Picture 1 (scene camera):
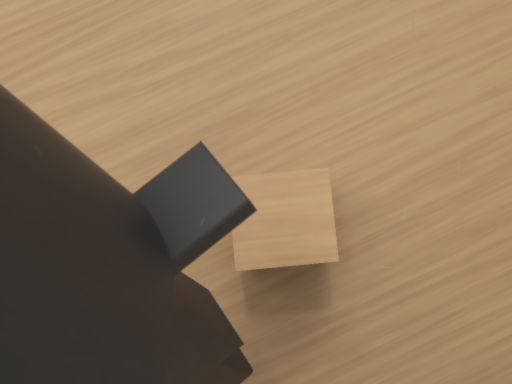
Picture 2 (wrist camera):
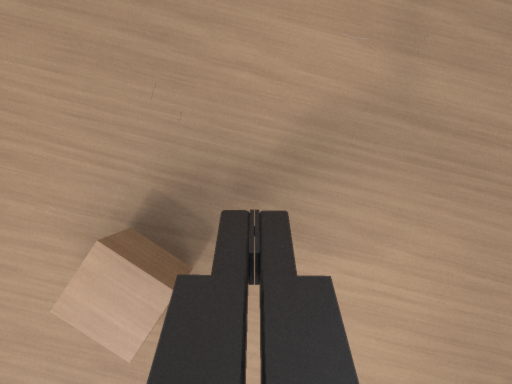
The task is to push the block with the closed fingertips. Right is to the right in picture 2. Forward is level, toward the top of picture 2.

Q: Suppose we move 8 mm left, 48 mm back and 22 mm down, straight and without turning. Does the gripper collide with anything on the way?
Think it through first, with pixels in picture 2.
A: Path of the gripper's tip: (254, 224) to (239, 305)
Height above the table: 36 mm to 13 mm
Nothing is in the way.
Answer: No
